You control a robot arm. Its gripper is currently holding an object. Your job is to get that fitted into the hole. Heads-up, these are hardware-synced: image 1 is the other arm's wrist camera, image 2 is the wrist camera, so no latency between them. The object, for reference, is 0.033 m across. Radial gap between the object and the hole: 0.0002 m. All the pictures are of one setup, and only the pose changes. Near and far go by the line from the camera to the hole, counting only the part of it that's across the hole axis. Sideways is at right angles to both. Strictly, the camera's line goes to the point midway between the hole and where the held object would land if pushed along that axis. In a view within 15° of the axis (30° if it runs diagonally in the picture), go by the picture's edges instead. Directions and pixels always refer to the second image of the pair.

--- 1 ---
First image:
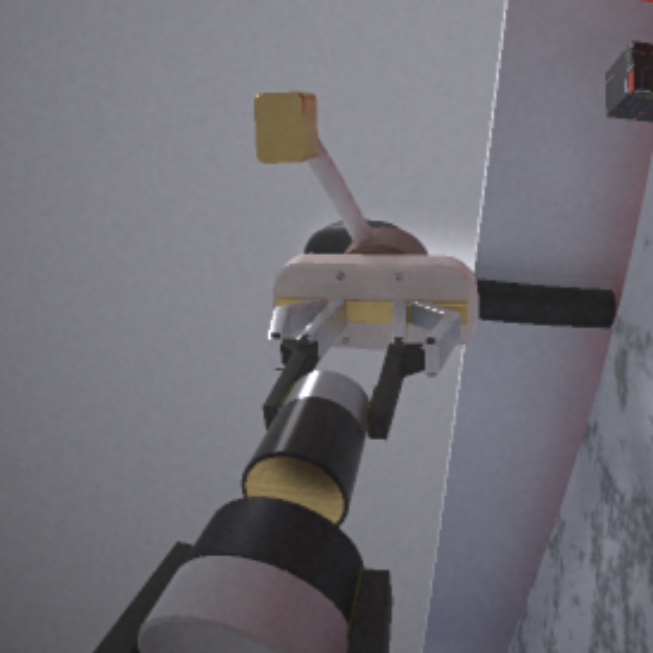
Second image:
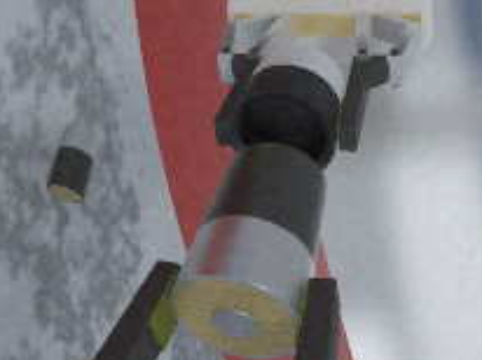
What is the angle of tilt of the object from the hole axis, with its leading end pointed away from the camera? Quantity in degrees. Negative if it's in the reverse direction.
1
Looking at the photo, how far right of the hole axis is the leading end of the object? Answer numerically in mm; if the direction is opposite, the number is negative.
4.1
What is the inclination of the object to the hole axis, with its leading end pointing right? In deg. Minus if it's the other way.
-1

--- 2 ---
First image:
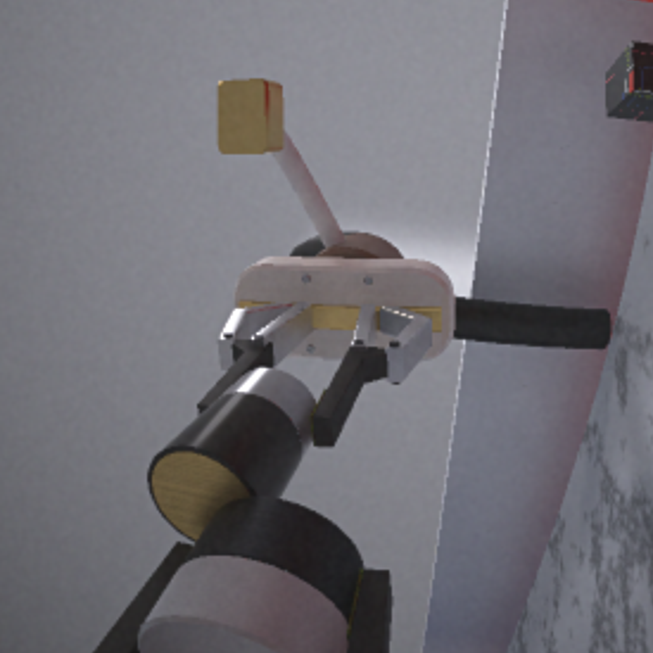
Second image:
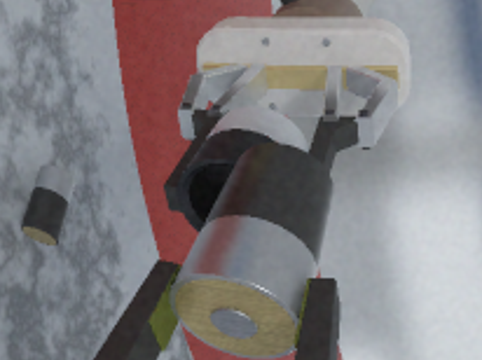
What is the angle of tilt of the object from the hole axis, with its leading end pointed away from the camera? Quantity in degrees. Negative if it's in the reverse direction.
-3
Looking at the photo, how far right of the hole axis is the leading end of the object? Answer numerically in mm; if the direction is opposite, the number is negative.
12.4
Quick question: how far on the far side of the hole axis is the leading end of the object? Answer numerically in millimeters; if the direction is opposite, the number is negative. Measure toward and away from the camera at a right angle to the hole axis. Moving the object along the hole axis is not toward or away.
-21.2
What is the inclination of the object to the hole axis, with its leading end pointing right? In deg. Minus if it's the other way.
0

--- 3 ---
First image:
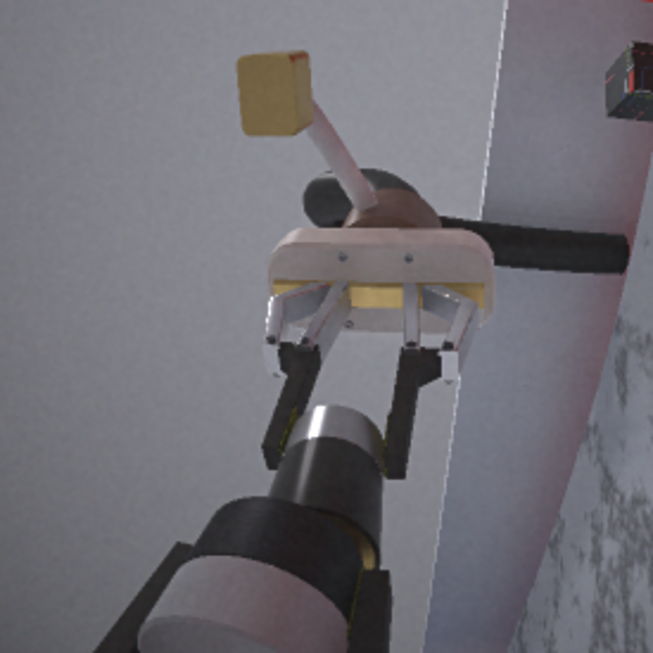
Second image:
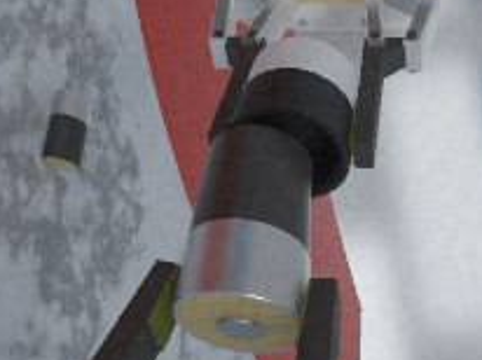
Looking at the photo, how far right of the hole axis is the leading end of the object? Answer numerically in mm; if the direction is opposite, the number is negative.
-7.3
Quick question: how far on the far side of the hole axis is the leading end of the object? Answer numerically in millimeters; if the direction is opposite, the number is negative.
2.8
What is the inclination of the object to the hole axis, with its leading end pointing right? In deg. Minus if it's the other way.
-5

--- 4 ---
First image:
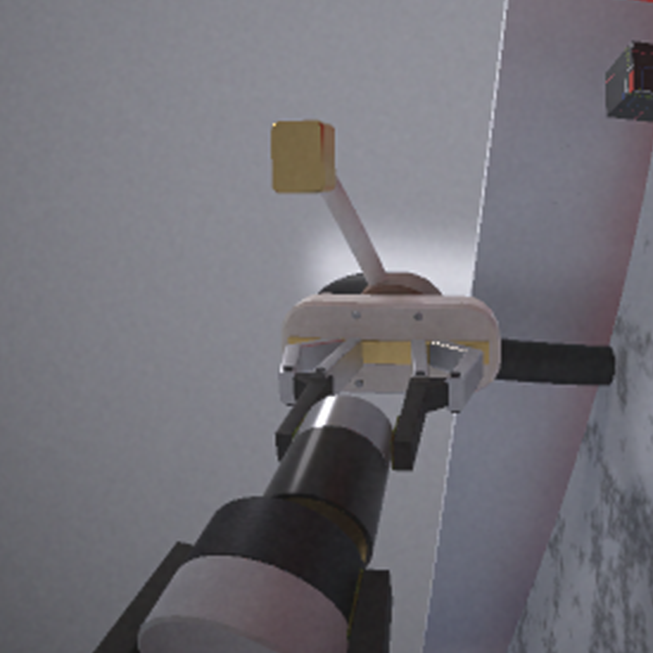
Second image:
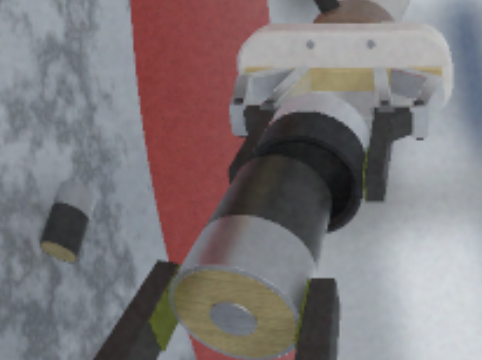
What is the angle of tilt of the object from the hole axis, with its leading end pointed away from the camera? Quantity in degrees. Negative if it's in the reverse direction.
0
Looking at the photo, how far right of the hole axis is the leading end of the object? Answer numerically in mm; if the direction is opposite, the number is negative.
-5.0
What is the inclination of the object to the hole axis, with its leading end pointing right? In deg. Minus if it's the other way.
0
